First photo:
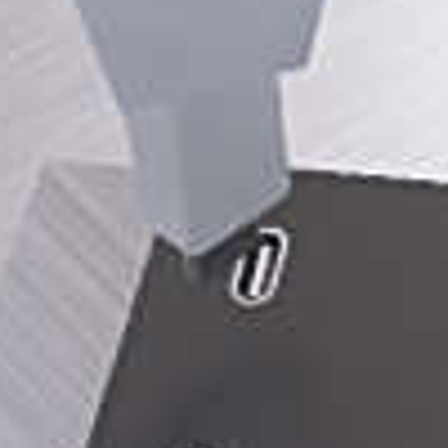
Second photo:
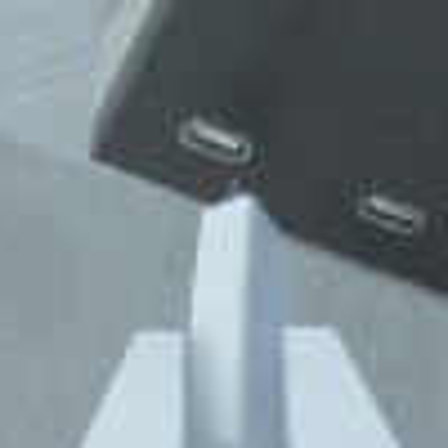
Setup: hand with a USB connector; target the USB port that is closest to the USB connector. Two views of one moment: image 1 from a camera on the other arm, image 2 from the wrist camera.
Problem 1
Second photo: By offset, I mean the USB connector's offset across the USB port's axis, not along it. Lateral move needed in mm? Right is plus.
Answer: -4.7 mm

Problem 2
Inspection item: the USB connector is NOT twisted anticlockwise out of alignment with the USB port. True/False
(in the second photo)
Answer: True

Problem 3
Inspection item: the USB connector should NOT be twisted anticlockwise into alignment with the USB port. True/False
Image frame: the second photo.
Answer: False

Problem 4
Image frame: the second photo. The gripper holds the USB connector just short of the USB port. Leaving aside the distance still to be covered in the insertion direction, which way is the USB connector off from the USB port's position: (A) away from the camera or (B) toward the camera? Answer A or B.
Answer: A

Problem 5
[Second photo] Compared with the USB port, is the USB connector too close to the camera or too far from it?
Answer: Too far

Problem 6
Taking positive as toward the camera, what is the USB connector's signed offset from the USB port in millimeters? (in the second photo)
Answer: -3.9 mm

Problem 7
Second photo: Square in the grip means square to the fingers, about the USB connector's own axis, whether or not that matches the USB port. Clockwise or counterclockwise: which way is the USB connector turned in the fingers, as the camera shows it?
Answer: counterclockwise

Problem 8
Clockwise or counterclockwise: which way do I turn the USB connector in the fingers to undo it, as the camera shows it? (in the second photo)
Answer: clockwise

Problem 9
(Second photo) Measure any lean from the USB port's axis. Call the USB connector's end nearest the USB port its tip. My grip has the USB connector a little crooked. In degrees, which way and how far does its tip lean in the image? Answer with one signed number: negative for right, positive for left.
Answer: -3°
